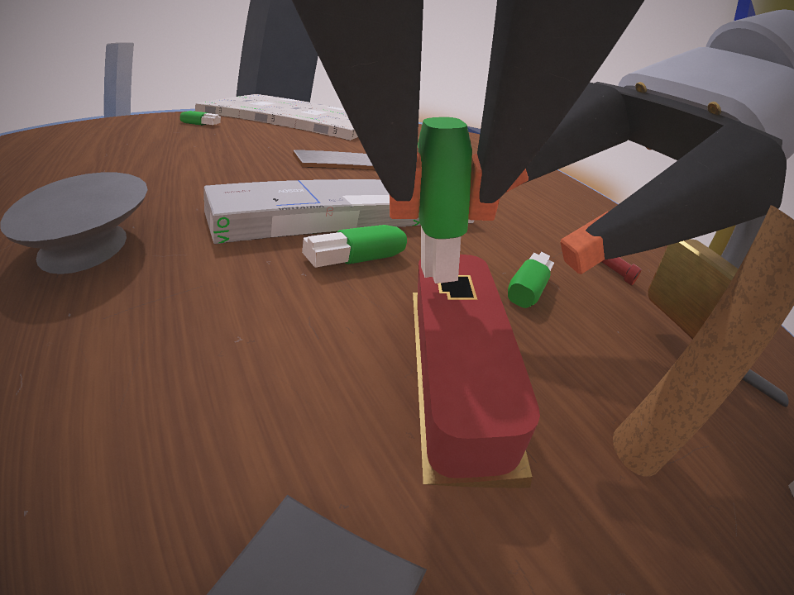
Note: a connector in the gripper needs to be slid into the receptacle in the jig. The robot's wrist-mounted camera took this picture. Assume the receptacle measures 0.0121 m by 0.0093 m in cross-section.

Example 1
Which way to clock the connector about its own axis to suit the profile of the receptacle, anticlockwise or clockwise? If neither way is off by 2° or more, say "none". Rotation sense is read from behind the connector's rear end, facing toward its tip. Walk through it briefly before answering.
Across its tip, its midline runs from (426, 272) to (455, 268)
Matched to the receptacle, that would run from (426, 271) to (456, 270)
So it's rolled about 9° anticlockwise
=> Clockwise
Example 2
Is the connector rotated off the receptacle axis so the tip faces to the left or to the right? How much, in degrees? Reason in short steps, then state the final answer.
Tip at (441, 270)
30 mm back along its center line: (444, 174)
If it were straight, that would be at (447, 170)
The difference has a component of 3.0 px to the left
At about 3.96 px/mm, that's 3.0 / 3.96 = 0.8 mm
Its rear end leans asin(0.8 / 30) = 2° that way, so its tip points to the right
=> 2° right
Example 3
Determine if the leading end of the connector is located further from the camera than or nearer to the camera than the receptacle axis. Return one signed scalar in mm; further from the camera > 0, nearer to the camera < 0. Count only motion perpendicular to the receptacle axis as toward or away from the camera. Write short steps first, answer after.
Tip at (441, 270), receptacle at (459, 286)
Gap along the axis ≈ 7.3 mm
Pushed straight in, it lands at (439, 291)
Its miss has a component of 6.5 px nearer to the camera
Scale that way ≈ 1.79 px/mm
Offset = 6.5 / 1.79 = 3.6 mm
=> -3.6
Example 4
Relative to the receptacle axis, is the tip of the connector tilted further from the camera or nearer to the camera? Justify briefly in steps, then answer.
Tip at (441, 270)
30 mm back along its center line: (444, 174)
If it were straight, that would be at (447, 170)
The difference has a component of 3.3 px nearer to the camera
At about 1.07 px/mm, that's 3.3 / 1.07 = 3.1 mm
Its rear end leans asin(3.1 / 30) = 6° that way, so its tip points further from the camera
=> Further
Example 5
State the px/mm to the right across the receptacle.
3.2
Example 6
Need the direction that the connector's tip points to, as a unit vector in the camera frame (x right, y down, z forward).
[0.04, 0.76, 0.65]
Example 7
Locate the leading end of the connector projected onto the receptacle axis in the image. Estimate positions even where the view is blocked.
(461, 266)
